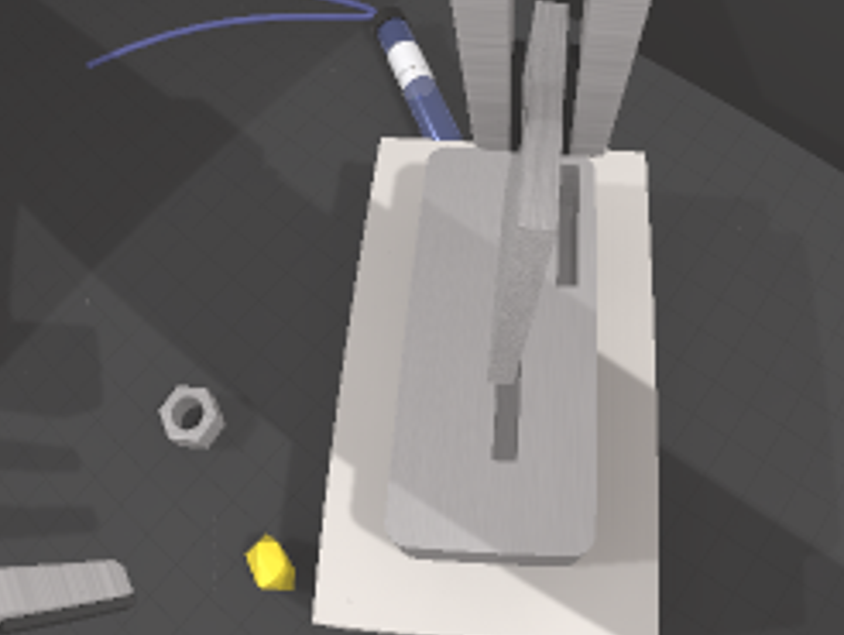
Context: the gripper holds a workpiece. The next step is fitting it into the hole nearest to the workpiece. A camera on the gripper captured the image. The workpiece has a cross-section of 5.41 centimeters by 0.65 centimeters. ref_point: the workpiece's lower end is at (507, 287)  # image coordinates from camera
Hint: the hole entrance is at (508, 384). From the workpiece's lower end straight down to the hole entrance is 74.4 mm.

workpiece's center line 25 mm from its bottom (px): (517, 239)
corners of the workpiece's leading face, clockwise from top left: (503, 199), (526, 202), (513, 385), (486, 382)
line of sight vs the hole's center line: 20°
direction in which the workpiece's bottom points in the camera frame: [-0.12, 0.51, 0.85]
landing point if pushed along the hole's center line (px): (502, 384)
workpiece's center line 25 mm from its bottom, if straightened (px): (510, 238)
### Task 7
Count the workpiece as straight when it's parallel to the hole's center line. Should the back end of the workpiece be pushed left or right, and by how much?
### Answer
Left, 4°
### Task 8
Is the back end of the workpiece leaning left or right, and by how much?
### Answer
Right, 4°
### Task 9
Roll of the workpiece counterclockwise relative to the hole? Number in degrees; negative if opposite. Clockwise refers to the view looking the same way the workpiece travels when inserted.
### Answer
-1
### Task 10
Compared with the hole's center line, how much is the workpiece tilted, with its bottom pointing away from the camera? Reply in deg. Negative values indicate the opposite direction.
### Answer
0
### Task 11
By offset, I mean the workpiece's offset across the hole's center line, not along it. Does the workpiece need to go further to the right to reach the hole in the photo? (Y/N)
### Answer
Y
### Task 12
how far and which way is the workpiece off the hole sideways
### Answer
1.9 mm left
